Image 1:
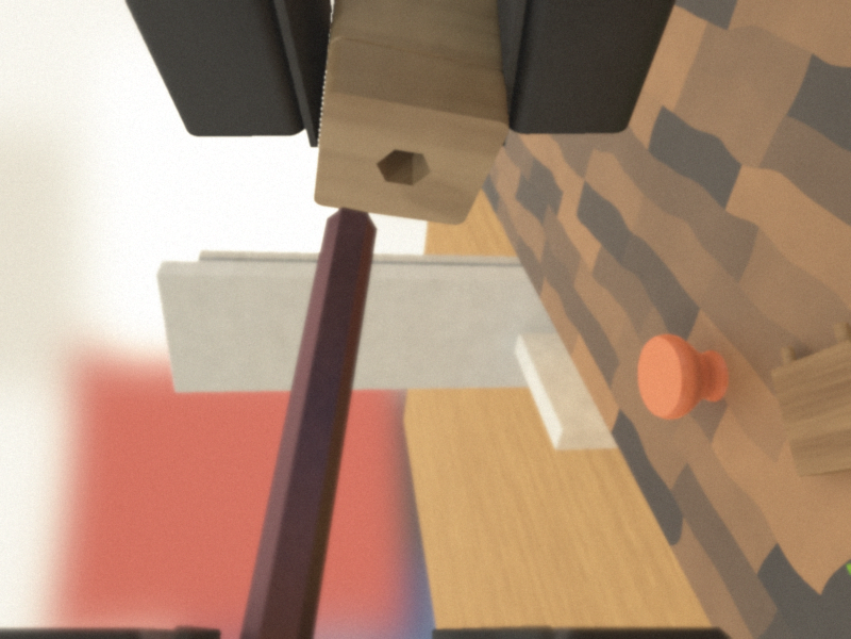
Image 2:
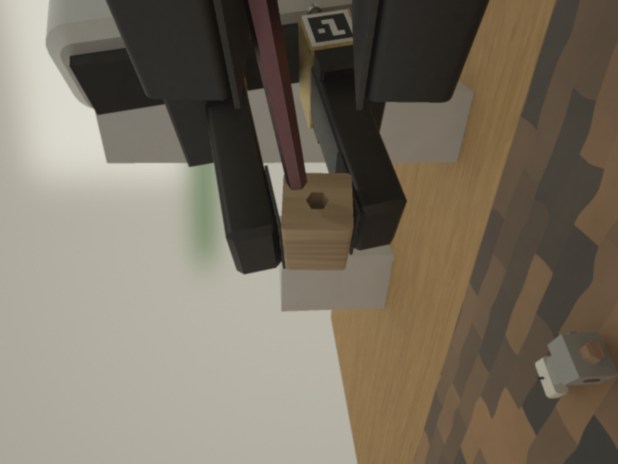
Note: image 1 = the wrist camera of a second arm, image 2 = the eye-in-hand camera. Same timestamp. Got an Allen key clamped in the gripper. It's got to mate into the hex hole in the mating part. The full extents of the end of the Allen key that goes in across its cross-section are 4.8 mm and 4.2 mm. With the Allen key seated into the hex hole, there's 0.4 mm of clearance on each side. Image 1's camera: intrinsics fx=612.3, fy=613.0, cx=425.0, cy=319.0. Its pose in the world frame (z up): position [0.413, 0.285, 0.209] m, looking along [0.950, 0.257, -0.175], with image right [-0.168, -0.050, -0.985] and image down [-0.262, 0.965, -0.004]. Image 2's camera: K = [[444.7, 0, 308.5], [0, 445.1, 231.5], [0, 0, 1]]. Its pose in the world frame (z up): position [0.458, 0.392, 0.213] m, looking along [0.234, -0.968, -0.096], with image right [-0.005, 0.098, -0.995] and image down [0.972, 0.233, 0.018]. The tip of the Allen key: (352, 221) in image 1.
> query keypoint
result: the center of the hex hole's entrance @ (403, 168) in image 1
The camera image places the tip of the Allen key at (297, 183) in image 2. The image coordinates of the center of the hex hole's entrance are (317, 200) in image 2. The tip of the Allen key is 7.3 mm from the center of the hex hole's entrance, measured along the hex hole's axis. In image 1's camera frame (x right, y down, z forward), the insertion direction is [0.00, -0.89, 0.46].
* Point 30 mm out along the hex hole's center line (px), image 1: (398, 465)
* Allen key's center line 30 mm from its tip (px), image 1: (291, 561)
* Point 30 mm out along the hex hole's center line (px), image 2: (320, 113)
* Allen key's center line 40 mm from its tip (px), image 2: (266, 31)
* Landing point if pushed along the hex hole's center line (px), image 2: (297, 200)
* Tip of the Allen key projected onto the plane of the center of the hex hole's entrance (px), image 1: (356, 160)

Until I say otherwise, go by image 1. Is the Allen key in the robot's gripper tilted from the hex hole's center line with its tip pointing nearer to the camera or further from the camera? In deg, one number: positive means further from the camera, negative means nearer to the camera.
+0.7

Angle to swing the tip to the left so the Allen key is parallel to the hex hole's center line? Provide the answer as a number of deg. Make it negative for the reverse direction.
+5.4

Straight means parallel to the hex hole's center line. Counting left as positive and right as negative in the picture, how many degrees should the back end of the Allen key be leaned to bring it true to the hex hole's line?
-5.4°

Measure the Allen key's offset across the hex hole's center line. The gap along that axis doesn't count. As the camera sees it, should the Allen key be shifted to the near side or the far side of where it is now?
the far side

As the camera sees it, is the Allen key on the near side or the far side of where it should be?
the near side

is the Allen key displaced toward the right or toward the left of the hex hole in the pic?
toward the left

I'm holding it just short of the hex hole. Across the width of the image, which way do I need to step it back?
To the right.

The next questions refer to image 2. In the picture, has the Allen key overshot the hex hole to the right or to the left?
It has overshot to the left.

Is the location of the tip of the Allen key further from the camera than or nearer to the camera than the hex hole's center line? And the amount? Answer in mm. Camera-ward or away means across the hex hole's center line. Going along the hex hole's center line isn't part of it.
0 mm
